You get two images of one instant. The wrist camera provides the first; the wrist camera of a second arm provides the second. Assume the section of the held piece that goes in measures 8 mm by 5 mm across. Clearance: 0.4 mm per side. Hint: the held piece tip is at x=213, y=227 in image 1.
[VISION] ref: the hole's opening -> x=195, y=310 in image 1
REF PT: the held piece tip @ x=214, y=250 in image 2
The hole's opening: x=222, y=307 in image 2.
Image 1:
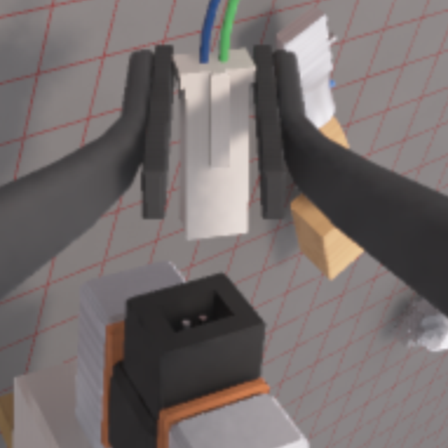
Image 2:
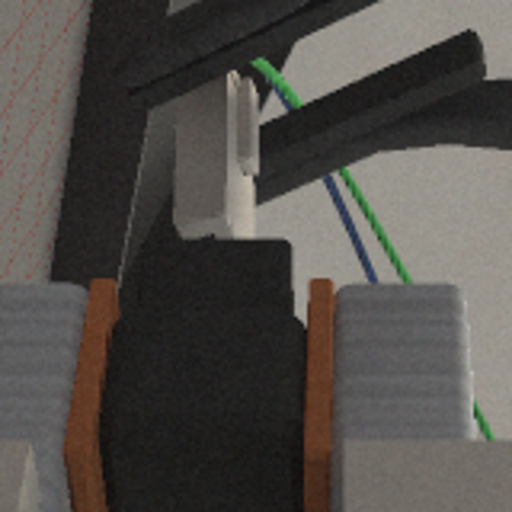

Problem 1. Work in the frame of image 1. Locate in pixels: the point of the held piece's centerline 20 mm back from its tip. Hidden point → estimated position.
x=213, y=88

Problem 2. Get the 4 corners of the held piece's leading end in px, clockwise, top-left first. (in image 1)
x=180, y=219, x=238, y=212, x=247, y=234, x=187, y=241

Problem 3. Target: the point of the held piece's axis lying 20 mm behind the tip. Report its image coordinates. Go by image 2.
x=216, y=116

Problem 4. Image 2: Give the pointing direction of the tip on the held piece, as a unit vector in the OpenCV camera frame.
[0.04, 0.71, -0.70]

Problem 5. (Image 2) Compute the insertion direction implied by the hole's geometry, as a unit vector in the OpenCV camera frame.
[0.00, 0.68, -0.74]

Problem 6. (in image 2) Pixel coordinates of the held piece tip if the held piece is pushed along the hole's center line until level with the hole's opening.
x=206, y=330

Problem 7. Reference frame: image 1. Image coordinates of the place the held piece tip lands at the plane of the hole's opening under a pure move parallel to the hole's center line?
x=207, y=298

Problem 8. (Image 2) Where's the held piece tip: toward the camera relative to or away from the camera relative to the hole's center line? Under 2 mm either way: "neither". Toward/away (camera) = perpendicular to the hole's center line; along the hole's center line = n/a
Away

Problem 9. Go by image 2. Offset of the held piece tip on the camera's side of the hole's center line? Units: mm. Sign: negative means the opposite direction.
-2.8

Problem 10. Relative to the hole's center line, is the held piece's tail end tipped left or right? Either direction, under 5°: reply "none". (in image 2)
none

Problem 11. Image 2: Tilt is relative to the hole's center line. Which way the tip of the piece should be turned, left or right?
It should be turned to the left.

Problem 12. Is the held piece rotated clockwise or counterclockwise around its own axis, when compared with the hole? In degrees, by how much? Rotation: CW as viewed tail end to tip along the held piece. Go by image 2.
Clockwise, 16°

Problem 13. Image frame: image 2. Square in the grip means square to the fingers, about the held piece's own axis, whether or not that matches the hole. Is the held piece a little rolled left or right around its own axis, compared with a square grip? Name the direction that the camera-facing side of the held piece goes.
Right

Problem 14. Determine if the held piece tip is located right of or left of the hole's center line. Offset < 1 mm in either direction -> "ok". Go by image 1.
Right

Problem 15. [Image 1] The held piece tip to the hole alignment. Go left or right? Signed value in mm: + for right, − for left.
-1.5

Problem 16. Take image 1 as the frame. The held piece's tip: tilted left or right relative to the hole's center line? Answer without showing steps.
Right

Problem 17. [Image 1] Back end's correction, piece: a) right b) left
a

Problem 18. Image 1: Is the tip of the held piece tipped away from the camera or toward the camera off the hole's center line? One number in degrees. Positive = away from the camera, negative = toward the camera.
-1
